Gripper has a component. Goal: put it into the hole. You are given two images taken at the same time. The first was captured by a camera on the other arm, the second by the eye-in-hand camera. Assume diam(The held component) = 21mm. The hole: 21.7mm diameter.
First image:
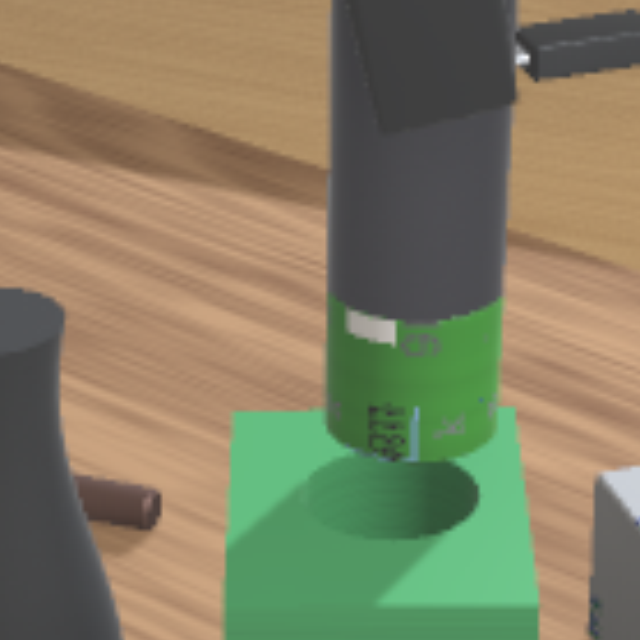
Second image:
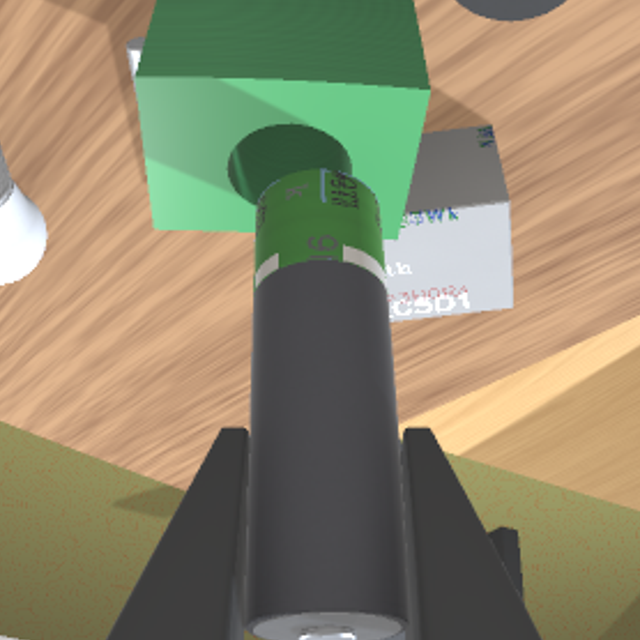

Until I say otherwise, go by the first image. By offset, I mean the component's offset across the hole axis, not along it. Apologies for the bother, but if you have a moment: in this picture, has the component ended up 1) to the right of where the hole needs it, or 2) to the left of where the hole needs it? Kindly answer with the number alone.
1
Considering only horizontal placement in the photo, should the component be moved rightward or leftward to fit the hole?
It should be moved leftward.
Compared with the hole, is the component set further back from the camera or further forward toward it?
Further back
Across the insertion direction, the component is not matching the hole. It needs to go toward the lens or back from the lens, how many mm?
Toward the lens, 5.1 mm.
